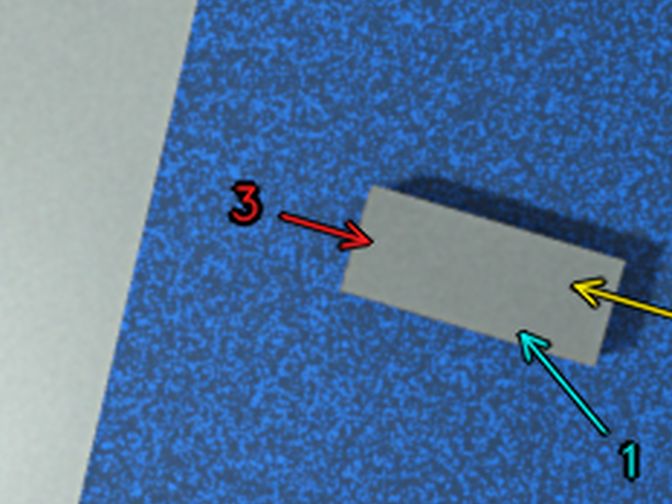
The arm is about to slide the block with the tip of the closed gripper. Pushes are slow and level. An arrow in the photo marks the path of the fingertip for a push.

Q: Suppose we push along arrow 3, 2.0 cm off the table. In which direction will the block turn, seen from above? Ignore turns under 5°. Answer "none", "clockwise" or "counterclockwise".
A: none

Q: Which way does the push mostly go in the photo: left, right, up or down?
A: right

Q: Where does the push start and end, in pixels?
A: From (282, 216) to (367, 241)
